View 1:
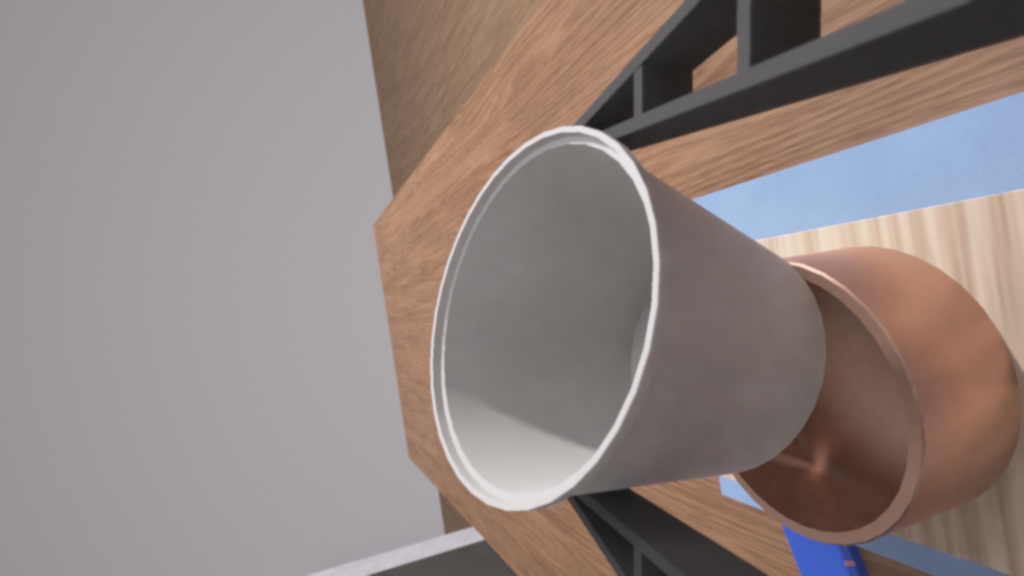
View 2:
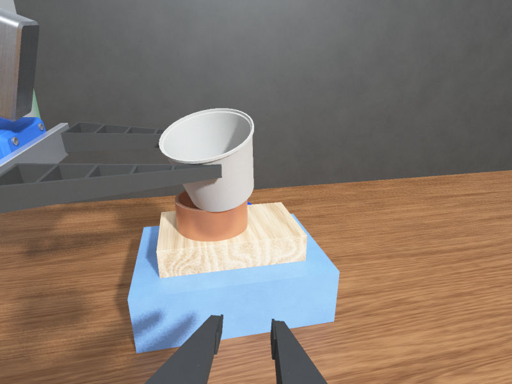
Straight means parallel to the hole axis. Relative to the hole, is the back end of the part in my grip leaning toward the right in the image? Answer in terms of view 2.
No

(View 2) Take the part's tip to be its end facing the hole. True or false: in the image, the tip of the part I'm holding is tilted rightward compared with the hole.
True

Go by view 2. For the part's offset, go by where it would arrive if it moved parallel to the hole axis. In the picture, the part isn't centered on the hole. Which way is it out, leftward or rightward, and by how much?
Rightward, 9.2 mm

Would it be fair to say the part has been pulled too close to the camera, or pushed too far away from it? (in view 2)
pulled

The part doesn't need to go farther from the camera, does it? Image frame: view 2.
Yes, it does.

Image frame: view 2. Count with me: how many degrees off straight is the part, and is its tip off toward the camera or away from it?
20 degrees, away from the camera.
